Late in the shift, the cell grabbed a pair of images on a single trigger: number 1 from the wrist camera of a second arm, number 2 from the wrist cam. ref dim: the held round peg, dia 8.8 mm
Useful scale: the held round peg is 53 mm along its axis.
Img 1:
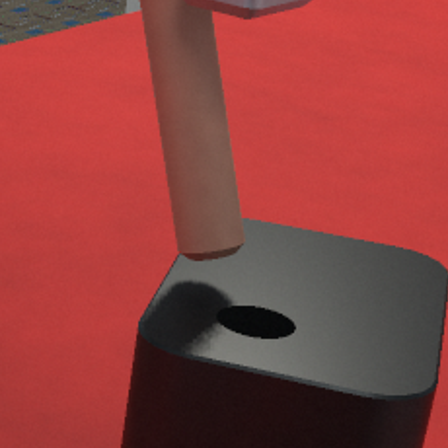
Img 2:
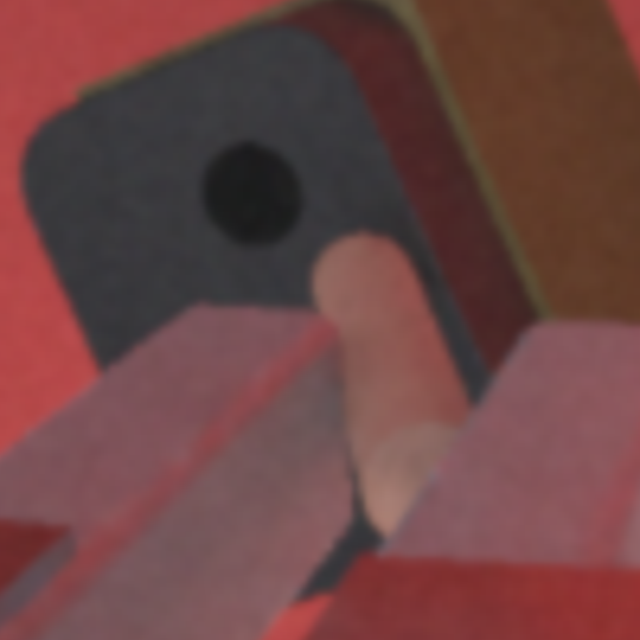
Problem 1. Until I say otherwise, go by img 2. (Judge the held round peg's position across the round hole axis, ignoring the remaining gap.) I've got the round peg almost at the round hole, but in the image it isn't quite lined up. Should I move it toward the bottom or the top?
top
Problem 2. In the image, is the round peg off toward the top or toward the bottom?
Bottom
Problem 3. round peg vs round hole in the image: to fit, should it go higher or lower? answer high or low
high
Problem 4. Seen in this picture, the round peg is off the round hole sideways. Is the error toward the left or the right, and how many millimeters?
Toward the right, 11.1 mm
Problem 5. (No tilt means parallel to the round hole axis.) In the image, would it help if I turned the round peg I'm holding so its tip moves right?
Yes
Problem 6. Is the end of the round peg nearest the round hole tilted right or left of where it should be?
left
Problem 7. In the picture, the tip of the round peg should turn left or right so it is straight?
right
